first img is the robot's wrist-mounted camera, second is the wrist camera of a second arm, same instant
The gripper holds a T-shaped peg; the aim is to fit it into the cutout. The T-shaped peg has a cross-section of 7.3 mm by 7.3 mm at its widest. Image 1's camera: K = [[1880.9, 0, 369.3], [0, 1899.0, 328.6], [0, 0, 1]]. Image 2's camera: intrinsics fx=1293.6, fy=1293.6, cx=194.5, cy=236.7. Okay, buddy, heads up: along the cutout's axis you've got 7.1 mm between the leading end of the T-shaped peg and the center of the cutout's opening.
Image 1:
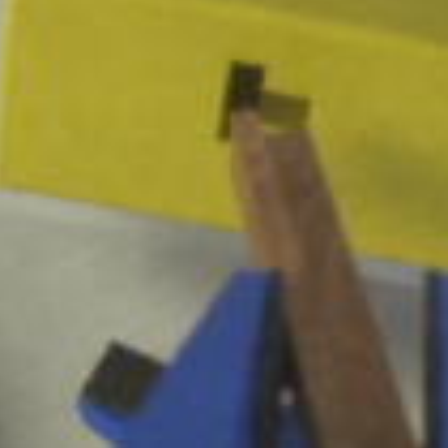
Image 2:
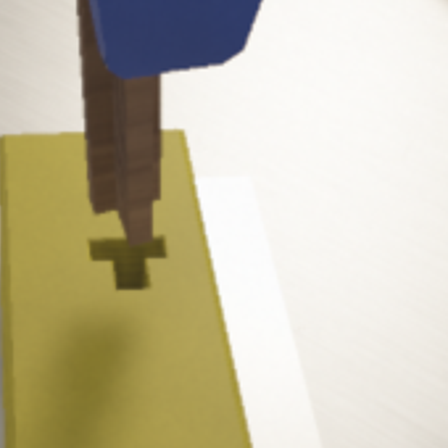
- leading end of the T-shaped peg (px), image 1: (269, 143)
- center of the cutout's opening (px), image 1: (267, 109)
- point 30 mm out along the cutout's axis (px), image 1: (241, 263)
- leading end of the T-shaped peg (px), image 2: (131, 216)
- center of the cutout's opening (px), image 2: (129, 262)
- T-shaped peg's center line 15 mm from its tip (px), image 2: (129, 123)
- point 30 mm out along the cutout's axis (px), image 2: (135, 24)
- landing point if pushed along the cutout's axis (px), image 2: (129, 267)
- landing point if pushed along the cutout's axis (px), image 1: (274, 111)

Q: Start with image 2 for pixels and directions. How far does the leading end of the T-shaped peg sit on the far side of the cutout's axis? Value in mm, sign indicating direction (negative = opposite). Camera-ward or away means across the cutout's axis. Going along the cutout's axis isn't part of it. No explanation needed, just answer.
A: -0.7

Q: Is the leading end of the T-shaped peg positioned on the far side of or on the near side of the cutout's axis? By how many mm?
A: near side, 0.7 mm

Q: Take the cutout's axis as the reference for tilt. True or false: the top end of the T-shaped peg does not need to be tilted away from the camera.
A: False

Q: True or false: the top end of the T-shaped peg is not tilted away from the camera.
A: True

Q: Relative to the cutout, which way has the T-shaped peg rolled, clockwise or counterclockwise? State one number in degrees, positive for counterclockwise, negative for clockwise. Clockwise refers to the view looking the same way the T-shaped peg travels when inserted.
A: +10.8

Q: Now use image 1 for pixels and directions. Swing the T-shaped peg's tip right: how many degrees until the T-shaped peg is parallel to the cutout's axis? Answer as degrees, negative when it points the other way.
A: +13.6

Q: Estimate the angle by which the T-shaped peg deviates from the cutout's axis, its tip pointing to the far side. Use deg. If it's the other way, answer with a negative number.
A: -3.5
